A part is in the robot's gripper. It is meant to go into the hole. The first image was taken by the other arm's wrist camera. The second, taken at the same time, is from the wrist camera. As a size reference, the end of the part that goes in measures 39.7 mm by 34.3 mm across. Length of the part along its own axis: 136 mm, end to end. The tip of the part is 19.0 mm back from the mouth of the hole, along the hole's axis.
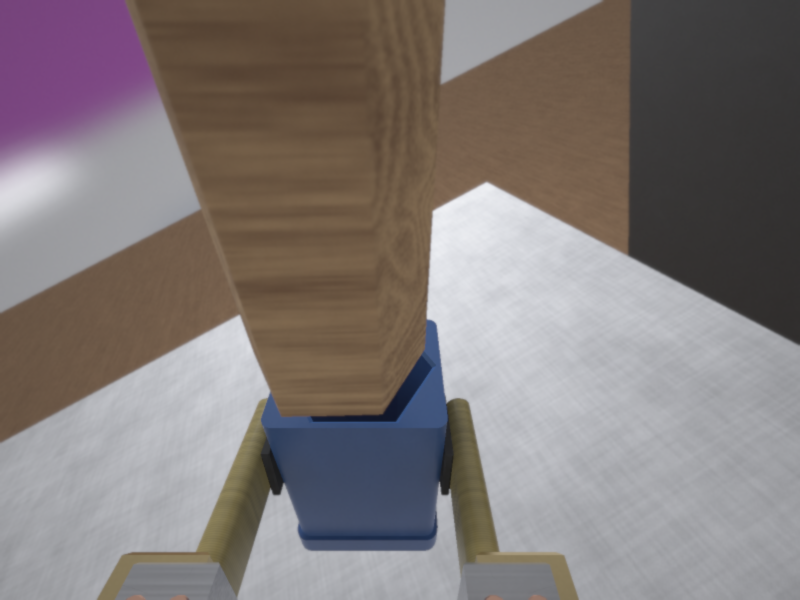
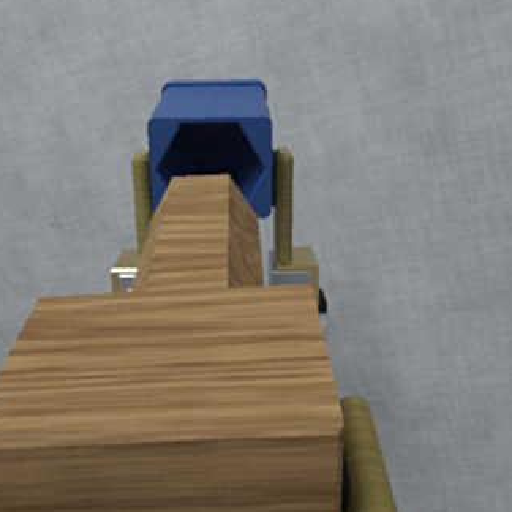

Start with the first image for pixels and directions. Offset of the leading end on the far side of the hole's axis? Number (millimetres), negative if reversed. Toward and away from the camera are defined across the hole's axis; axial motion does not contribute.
-12.2
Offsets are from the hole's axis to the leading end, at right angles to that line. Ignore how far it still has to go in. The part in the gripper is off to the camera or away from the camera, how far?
To the camera, 12.2 mm.
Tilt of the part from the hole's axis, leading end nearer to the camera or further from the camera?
further
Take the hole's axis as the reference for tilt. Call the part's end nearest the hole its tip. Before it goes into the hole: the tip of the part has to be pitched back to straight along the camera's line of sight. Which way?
Toward the lens
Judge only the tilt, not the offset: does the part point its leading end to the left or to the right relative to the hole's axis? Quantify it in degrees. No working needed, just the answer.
0°
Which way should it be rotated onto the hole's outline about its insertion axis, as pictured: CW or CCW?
CW
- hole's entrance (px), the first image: (360, 365)
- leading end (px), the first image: (339, 351)
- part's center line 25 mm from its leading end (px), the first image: (326, 261)
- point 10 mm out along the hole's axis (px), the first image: (357, 340)
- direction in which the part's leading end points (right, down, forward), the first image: [0.00, 0.77, 0.64]
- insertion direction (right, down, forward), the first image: [0.00, 0.79, 0.61]
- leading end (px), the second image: (204, 220)
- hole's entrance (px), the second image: (211, 170)
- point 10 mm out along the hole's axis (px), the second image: (210, 178)
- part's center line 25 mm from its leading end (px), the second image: (201, 251)
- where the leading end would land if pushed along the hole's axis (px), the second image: (206, 201)
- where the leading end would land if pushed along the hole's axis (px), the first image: (346, 402)
